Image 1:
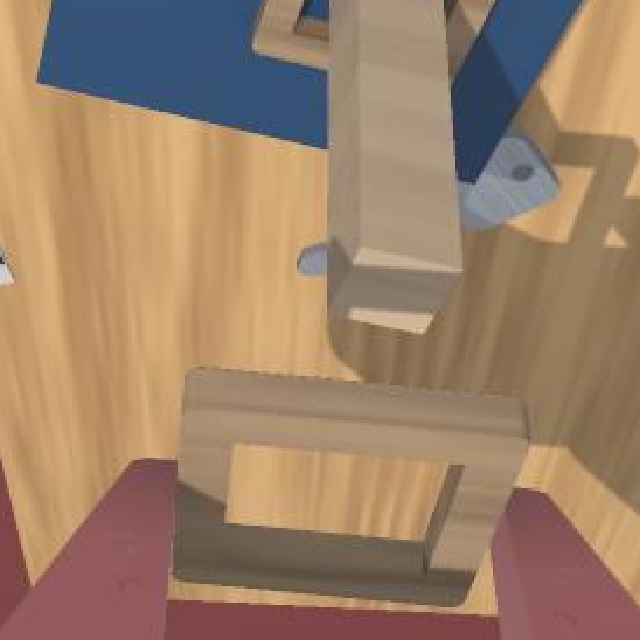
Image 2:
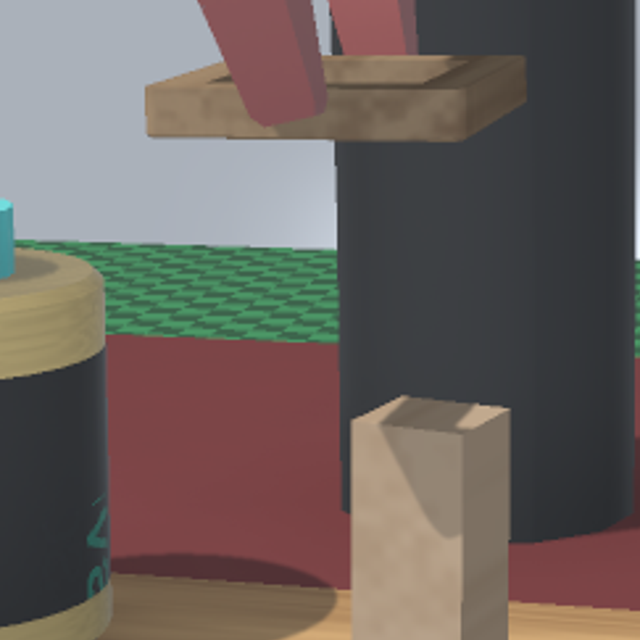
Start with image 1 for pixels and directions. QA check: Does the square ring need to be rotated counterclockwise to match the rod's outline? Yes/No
No

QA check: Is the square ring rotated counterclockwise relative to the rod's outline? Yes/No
Yes

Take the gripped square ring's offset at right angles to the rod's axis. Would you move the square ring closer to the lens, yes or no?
No

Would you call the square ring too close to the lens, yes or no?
Yes

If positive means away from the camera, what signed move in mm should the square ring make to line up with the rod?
+8.3 mm

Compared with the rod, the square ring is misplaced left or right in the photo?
Left
